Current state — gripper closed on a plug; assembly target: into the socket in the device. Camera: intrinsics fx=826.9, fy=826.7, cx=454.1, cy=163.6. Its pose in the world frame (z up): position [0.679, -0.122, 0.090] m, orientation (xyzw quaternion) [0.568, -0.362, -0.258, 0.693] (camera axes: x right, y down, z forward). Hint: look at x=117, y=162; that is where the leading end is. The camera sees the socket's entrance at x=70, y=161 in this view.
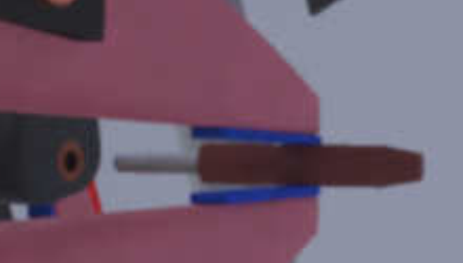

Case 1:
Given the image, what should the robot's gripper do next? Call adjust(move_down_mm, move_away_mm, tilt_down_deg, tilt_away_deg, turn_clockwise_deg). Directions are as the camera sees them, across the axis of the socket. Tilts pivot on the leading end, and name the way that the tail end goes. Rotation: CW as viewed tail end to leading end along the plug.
adjust(0.0, -0.1, 0, 0, 0)
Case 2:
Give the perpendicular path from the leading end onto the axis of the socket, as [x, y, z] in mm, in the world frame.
[0.0, 0.0, 0.0]
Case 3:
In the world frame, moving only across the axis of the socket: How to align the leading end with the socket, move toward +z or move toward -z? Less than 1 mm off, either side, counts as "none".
none
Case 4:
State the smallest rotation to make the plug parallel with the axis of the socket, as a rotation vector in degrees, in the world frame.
[0, 0, 0]
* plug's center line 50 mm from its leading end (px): x=374, y=166
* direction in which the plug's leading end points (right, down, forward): [-0.99, -0.02, 0.17]
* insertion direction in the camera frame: [-0.99, -0.02, 0.17]
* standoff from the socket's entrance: 10 mm
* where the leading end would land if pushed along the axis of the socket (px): x=70, y=161
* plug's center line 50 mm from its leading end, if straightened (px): x=374, y=166
